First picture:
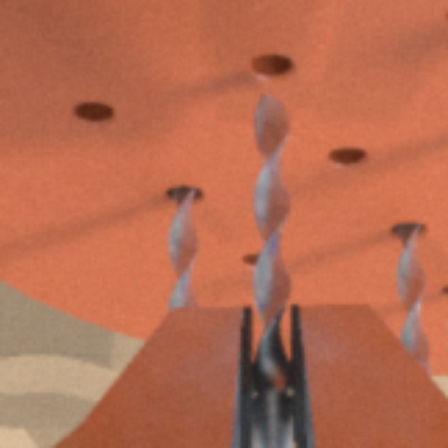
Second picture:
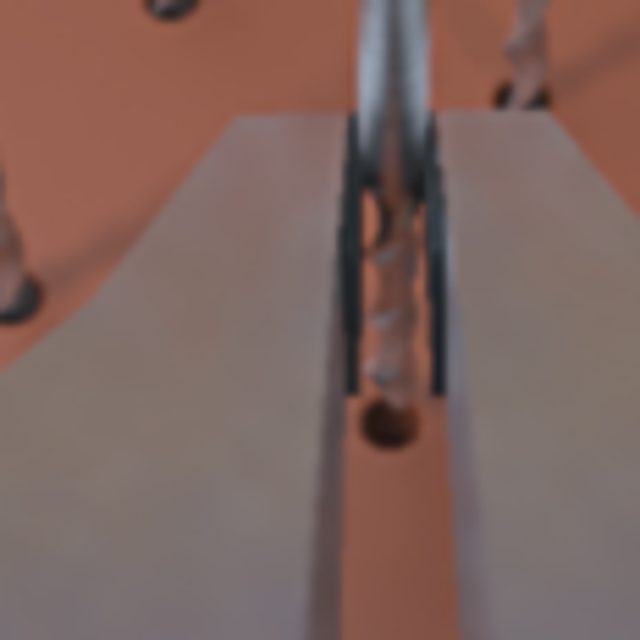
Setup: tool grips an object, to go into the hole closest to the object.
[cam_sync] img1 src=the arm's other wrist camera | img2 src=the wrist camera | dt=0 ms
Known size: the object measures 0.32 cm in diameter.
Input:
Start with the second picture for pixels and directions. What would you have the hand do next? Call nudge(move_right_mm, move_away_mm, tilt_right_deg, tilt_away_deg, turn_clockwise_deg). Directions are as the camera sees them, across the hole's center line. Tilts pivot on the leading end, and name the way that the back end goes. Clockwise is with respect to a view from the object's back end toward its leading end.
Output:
nudge(0.0, -0.6, -1, 5, 0)
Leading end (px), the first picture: [272, 103]
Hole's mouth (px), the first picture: [271, 68]
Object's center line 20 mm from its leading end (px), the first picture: [272, 306]
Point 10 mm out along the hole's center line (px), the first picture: [273, 170]
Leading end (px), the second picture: [389, 386]
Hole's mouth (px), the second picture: [390, 420]
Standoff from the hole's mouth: 0.003 m
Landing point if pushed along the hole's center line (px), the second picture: [390, 411]
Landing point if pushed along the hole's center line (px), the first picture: [271, 72]
